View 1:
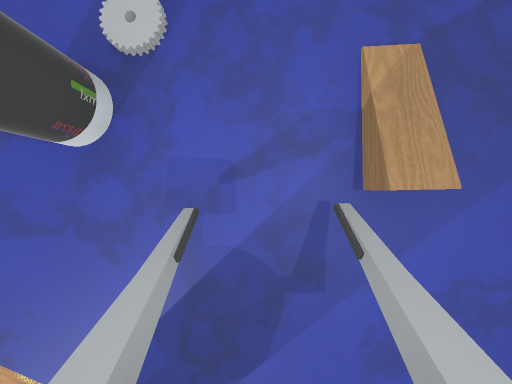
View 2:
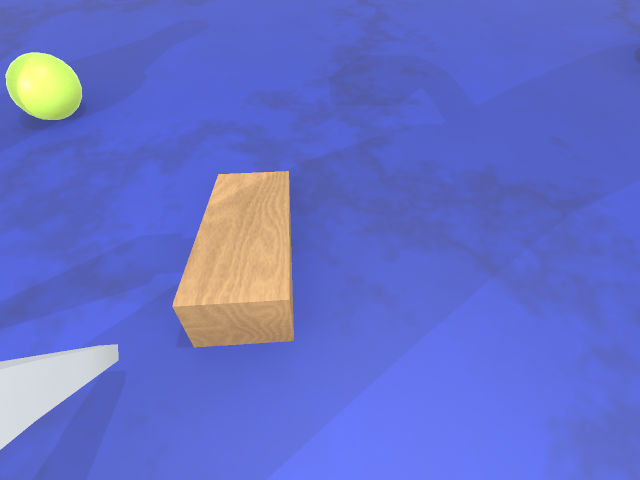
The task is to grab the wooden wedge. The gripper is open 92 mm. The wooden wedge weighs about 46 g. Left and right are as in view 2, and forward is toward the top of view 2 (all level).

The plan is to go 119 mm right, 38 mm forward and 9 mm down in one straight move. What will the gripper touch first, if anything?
The wooden wedge
